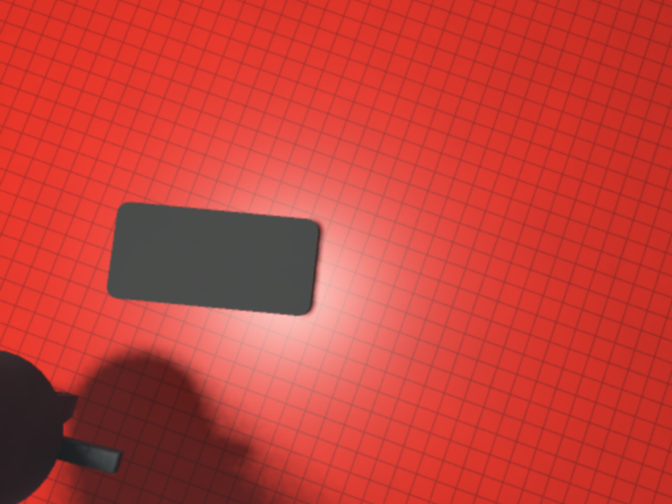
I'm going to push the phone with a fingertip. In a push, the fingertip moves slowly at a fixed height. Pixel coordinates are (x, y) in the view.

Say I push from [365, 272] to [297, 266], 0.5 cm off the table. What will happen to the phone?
It slides along with almost no turn.
